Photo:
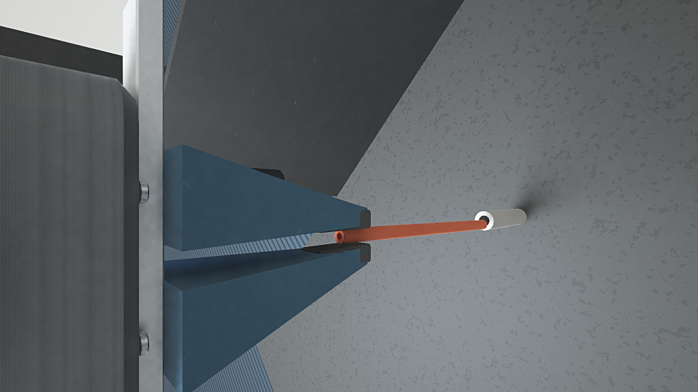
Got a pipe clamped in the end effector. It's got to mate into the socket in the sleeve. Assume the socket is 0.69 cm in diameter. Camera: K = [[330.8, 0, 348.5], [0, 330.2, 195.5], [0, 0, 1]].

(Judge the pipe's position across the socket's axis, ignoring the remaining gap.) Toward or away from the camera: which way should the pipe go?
Toward the camera
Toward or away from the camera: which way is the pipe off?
Away from the camera
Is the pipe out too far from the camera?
Yes
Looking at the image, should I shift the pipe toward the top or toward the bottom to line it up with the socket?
Shift it toward the top of the image.
